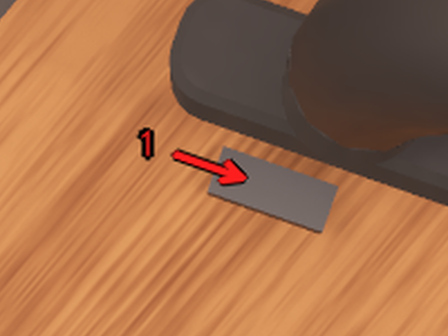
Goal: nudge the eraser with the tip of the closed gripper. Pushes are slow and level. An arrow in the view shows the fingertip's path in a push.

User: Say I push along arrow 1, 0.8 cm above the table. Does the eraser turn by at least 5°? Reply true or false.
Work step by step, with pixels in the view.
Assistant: The push goes from (176, 154) to (242, 177).
In the view, it goes mostly right.
The center of mass is at (272, 190).
The push's line passes through the center of mass.
Pushing right, through the center of mass, slides it with almost no turn.
Answer: false
